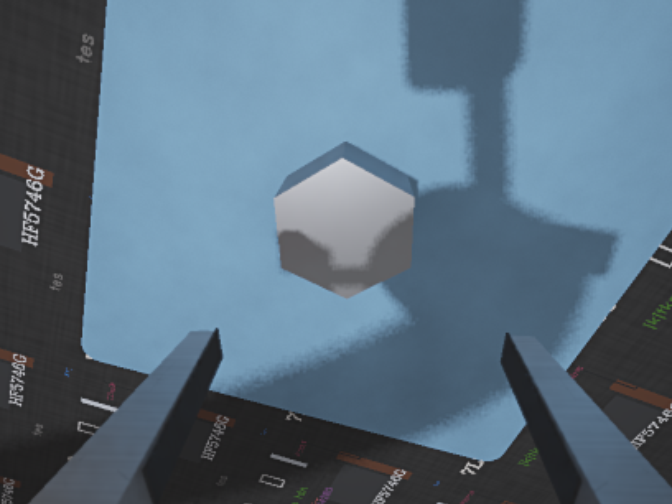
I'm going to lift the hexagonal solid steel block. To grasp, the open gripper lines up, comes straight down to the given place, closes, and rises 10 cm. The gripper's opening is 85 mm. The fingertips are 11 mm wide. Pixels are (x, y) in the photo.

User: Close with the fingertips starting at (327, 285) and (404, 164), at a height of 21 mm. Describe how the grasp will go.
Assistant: It's held firmly, and lifts cleanly.
